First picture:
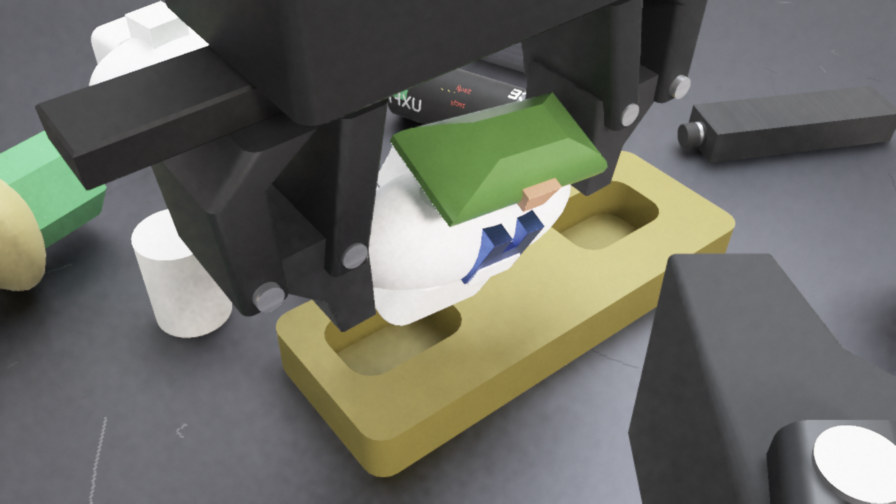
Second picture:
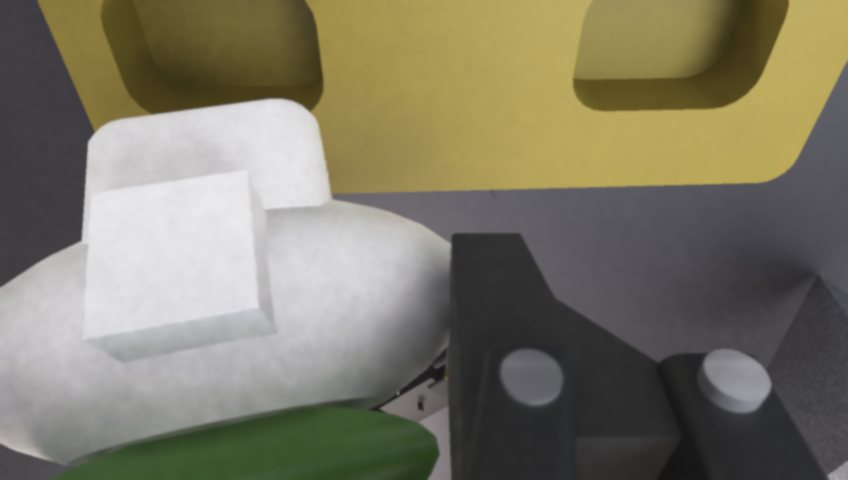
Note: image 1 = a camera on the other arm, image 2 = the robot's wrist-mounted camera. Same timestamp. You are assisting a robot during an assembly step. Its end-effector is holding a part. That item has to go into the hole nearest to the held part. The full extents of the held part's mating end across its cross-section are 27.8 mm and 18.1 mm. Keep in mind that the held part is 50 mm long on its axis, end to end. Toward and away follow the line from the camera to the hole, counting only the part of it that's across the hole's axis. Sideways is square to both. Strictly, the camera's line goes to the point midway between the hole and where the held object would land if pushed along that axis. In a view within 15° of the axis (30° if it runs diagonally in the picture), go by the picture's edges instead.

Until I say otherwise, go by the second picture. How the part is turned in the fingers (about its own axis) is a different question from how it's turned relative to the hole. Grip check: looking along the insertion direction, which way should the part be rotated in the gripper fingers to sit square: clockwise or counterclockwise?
Counterclockwise
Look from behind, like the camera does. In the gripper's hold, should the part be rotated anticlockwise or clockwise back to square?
It should be rotated anticlockwise by 2.4 degrees.
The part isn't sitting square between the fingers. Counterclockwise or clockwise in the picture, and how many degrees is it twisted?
Clockwise, 2.4°
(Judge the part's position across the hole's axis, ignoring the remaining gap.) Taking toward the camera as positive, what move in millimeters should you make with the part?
2.9 mm
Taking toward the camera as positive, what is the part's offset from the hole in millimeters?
-2.9 mm
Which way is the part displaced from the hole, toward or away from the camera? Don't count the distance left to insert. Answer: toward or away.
away
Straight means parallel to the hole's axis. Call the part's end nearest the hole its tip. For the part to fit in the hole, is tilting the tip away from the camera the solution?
Yes
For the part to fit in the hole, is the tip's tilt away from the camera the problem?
No
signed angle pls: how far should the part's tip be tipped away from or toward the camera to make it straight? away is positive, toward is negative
+12.8°
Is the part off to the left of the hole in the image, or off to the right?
It's off to the right.
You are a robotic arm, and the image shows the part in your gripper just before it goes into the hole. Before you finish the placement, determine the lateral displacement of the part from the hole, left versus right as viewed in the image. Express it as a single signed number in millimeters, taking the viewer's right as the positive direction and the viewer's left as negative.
+5.7 mm
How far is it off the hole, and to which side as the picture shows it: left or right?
5.7 mm to the right
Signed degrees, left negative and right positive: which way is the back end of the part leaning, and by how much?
+21.5°
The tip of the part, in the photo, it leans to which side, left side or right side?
left
